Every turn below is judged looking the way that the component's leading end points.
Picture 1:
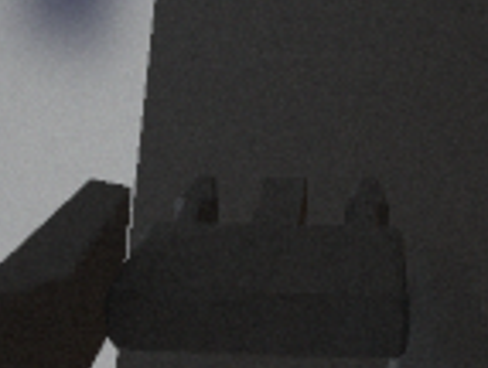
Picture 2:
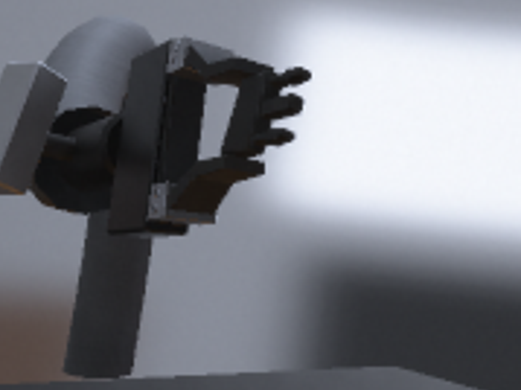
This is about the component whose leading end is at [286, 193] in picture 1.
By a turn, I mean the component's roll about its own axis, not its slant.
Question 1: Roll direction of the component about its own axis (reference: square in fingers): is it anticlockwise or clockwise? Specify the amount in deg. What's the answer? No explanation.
11° anticlockwise
